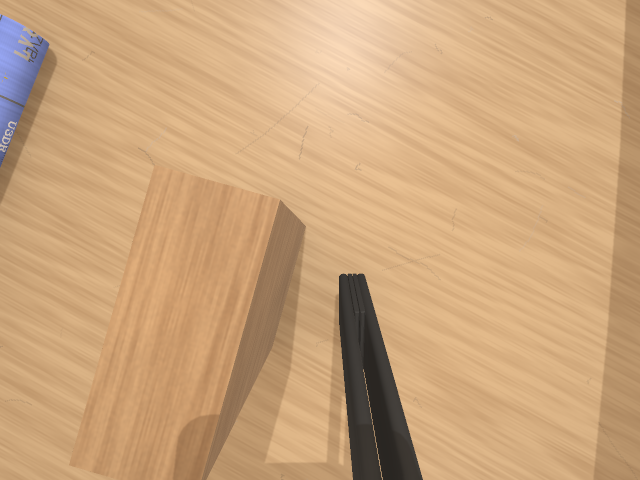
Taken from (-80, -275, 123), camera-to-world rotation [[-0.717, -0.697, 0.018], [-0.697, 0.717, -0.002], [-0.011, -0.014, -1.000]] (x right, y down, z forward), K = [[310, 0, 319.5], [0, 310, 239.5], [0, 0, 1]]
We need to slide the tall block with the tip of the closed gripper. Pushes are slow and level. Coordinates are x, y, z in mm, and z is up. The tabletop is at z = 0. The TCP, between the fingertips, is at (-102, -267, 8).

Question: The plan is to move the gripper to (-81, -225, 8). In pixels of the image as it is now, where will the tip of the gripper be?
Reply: (232, 341)

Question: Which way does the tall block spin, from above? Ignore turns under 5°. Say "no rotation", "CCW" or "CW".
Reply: CW
